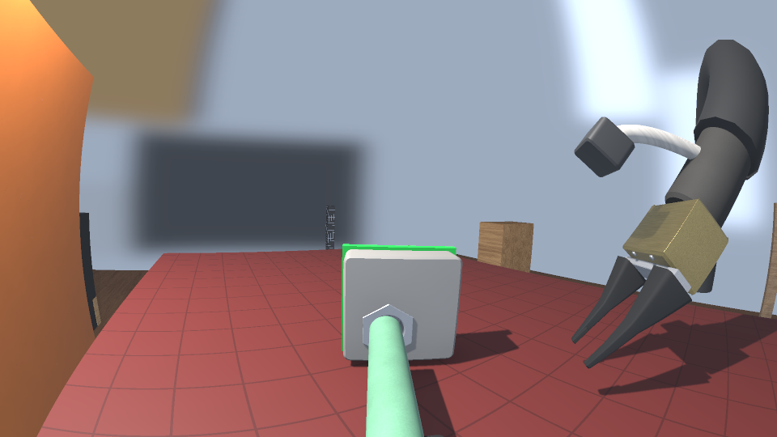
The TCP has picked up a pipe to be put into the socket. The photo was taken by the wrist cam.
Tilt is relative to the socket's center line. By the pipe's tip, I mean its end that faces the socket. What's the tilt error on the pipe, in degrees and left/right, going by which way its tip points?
2° right

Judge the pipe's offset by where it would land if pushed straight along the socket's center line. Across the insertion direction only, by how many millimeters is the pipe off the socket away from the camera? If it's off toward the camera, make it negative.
-5.6 mm

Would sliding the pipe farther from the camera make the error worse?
No

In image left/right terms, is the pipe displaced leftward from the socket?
Yes

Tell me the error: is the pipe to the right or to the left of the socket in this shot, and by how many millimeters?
To the left, 1.7 millimeters
